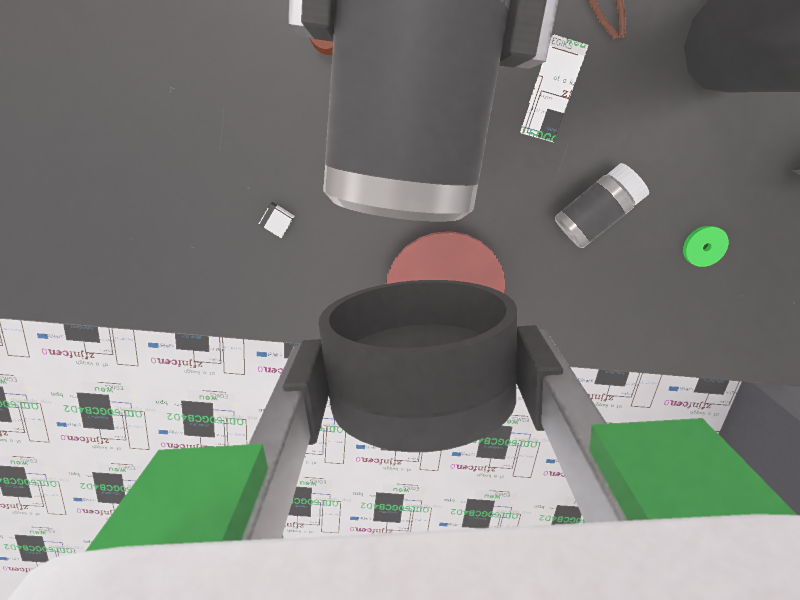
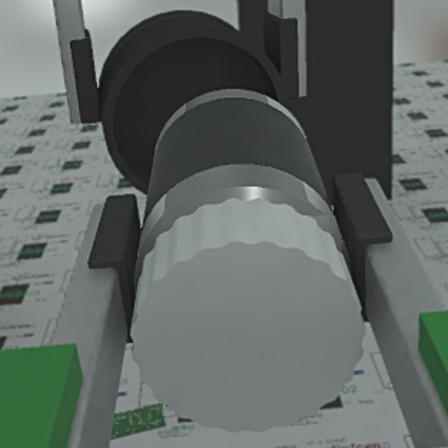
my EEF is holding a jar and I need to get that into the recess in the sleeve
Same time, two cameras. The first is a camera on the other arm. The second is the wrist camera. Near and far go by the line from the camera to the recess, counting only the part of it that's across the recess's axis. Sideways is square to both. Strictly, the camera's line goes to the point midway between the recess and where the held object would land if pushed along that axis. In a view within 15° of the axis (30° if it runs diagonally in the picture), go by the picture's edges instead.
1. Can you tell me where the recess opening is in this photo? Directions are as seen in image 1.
(416,309)
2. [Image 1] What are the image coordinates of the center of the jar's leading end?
(397,207)
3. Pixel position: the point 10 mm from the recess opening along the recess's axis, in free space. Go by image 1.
(414,269)
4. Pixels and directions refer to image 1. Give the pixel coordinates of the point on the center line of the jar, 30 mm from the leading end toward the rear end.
(415,60)
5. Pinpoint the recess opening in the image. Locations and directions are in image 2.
(198,121)
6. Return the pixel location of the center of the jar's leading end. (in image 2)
(231,159)
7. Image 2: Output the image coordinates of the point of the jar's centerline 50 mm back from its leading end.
(243,291)
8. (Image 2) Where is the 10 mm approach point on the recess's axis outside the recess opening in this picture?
(206,135)
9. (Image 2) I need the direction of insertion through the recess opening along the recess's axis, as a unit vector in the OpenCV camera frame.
[-0.22, -0.37, 0.90]
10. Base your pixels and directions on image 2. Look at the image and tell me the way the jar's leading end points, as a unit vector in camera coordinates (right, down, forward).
[-0.02, -0.40, 0.92]
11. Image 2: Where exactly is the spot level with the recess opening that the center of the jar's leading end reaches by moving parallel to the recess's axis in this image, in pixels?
(208,122)
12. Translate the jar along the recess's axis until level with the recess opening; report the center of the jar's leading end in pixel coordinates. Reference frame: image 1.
(405,309)
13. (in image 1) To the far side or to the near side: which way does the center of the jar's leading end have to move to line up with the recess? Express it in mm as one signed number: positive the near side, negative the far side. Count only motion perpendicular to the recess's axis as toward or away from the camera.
0.7
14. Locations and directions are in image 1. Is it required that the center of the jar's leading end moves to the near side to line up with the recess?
Yes
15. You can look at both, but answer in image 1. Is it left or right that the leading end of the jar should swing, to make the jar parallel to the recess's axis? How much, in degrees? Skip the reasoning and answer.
Right, 11 degrees
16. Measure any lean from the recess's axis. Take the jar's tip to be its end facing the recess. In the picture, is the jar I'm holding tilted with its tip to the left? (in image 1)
Yes
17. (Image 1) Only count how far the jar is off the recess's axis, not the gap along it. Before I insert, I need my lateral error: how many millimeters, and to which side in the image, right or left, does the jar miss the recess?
2.6 mm, left
